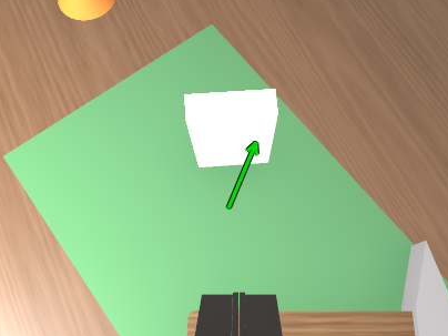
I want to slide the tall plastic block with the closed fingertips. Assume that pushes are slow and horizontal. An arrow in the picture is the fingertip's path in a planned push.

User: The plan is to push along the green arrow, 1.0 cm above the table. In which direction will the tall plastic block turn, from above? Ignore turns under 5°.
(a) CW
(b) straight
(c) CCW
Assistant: c
